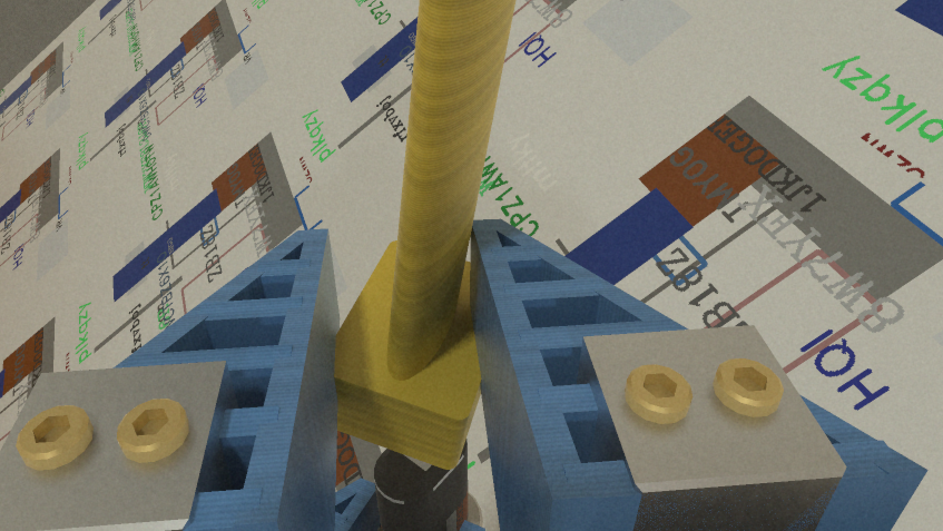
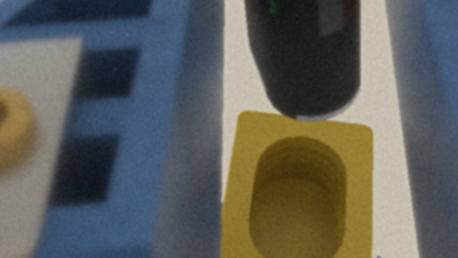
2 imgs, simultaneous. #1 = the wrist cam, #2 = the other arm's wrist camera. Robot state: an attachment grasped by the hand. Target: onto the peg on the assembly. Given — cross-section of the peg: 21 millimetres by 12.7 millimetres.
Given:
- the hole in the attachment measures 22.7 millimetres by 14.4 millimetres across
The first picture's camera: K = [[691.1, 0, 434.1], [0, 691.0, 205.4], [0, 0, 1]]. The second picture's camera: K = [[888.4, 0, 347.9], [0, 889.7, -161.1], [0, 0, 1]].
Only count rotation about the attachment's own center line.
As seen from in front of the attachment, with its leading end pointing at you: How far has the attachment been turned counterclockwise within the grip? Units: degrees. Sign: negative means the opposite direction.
23
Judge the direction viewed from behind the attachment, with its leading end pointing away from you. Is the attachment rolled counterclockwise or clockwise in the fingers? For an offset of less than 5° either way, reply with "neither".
clockwise
